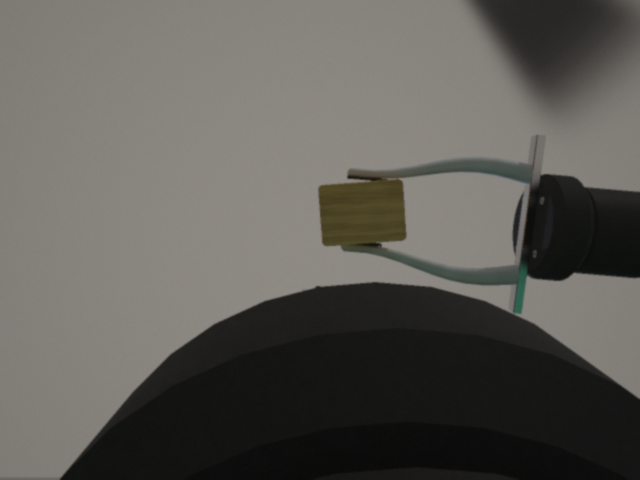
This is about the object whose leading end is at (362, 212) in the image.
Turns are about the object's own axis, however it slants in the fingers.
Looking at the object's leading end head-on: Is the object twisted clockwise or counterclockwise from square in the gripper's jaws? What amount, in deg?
Counterclockwise, 9 degrees
